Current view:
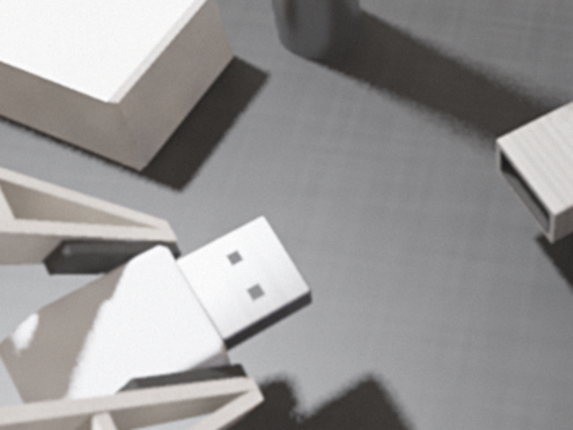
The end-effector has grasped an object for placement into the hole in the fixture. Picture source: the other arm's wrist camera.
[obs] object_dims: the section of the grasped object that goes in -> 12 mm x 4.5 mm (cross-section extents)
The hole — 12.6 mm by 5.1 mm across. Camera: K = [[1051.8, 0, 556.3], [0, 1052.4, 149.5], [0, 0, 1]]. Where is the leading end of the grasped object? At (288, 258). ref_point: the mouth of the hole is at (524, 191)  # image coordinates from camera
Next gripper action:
Tilt the object's back end 2 degrees up in the image and 2 degrees farther from the camera, pivoting on its tip. Twist it 8 degrees counterclockwise, as seen from its back end. Shift the object 6.4 mm down in the image and 9.0 mm farther from the camera. Then push it straight in.

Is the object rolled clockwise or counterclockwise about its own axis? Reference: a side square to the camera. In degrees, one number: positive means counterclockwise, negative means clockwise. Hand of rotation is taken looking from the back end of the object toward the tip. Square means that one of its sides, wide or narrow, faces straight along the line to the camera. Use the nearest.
+22
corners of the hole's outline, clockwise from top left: (501, 151), (549, 213), (547, 231), (501, 170)
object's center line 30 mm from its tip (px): (52, 388)
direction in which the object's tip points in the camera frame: [0.80, -0.45, 0.39]
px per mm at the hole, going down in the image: 6.9
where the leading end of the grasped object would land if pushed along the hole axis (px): (521, 141)
